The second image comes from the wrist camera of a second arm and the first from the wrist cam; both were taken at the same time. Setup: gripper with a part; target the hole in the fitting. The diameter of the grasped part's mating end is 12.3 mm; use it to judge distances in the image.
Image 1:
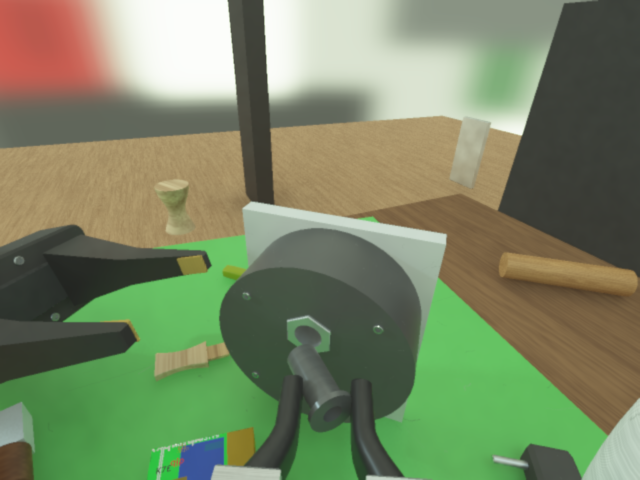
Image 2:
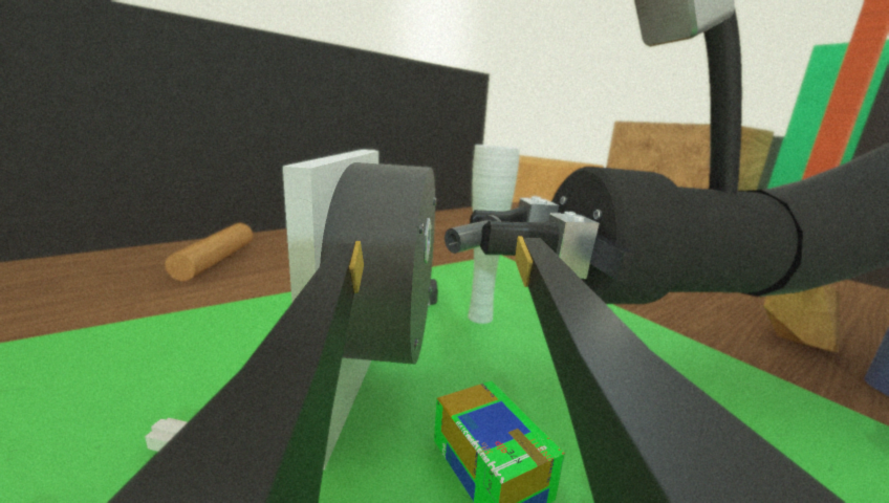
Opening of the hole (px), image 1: [307, 336]
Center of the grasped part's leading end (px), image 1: [301, 356]
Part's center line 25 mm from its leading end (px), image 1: [329, 407]
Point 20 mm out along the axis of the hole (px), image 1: [289, 373]
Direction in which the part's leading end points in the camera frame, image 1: [-0.42, -0.42, 0.80]
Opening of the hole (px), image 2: [428, 241]
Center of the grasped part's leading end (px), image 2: [452, 240]
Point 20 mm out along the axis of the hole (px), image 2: [470, 244]
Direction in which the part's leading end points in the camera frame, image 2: [-0.77, 0.20, -0.60]
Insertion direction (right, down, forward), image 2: [-1.00, -0.08, 0.04]
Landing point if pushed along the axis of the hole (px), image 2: [429, 239]
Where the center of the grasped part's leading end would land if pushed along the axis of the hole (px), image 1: [311, 336]
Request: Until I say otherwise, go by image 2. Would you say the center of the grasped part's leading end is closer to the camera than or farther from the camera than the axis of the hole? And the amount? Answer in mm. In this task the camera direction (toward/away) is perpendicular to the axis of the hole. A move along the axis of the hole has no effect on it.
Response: Farther, 1.4 mm
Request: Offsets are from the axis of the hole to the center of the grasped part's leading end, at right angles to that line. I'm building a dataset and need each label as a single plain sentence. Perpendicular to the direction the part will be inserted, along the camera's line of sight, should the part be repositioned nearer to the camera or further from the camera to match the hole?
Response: It should be repositioned nearer to the camera.
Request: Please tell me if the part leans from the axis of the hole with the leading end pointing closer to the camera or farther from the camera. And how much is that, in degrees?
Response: Closer, 42 degrees
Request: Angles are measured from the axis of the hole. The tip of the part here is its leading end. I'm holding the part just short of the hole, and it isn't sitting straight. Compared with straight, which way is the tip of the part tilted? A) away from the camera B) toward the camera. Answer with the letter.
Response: B
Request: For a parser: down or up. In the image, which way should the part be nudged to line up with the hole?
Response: down
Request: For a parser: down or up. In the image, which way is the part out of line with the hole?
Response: up
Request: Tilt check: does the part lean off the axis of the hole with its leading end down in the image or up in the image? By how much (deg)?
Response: Down, 14 degrees
